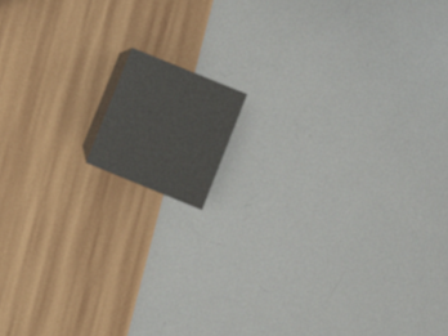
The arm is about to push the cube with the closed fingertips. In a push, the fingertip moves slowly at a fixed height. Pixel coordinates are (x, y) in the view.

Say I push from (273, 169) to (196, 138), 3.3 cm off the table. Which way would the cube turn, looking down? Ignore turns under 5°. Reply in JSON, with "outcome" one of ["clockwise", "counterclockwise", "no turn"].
{"outcome": "no turn"}
